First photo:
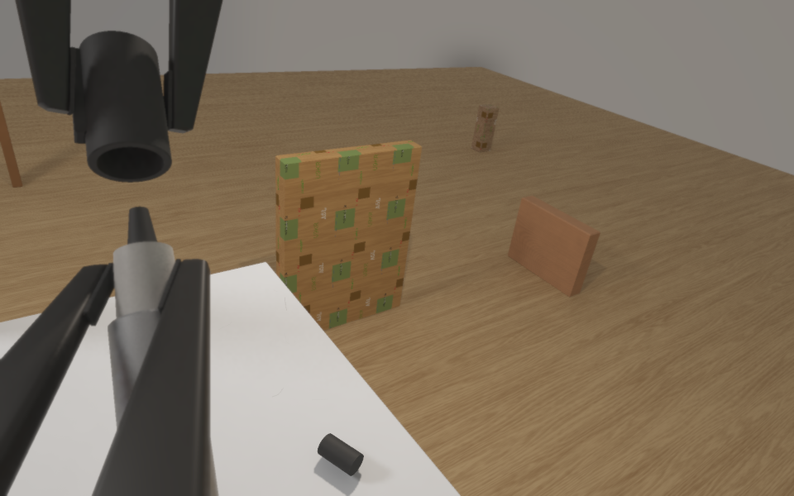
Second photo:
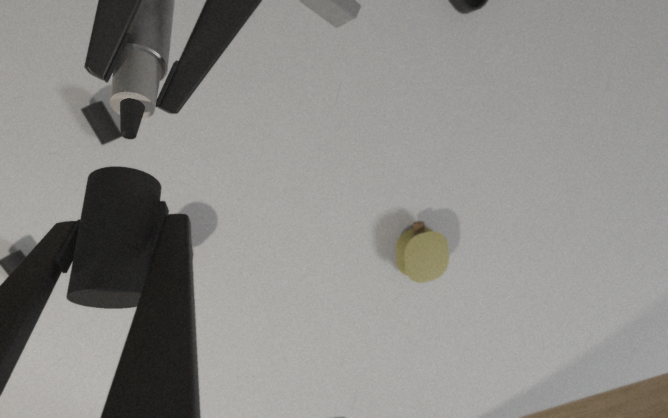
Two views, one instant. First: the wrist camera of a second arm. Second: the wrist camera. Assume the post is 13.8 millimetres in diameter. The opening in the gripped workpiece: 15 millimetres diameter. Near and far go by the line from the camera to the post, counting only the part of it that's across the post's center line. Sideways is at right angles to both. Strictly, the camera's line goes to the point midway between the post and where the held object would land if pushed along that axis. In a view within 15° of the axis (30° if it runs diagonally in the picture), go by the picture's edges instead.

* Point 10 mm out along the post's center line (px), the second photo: [124, 164]
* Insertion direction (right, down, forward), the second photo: [-0.09, -0.89, 0.45]
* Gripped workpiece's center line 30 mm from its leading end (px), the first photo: [120, 66]
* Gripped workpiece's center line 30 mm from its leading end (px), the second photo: [111, 287]
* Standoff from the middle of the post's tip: 14.3 mm

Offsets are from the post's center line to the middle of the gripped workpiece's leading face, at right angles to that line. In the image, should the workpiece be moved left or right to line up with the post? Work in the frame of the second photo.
Left
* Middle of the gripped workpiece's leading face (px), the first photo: [131, 163]
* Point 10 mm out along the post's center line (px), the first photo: [134, 172]
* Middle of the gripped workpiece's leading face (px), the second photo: [125, 183]
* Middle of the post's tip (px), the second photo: [128, 135]

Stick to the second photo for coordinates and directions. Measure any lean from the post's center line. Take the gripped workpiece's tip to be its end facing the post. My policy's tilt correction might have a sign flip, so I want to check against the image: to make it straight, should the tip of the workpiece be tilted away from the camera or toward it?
The tip should be tilted away from the camera.

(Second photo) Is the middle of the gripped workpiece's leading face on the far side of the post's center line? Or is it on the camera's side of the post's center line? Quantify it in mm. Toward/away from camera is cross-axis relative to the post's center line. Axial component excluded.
Far side, 3.1 mm

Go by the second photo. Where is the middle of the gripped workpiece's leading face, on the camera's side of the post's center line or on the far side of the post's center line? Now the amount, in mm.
Far side, 3.1 mm
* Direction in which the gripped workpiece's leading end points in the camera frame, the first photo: [0.25, 0.92, -0.31]
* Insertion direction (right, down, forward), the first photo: [0.25, 0.93, -0.28]
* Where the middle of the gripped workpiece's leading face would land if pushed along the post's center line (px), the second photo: [131, 141]
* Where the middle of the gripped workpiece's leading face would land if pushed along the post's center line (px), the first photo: [137, 216]
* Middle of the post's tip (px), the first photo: [138, 210]
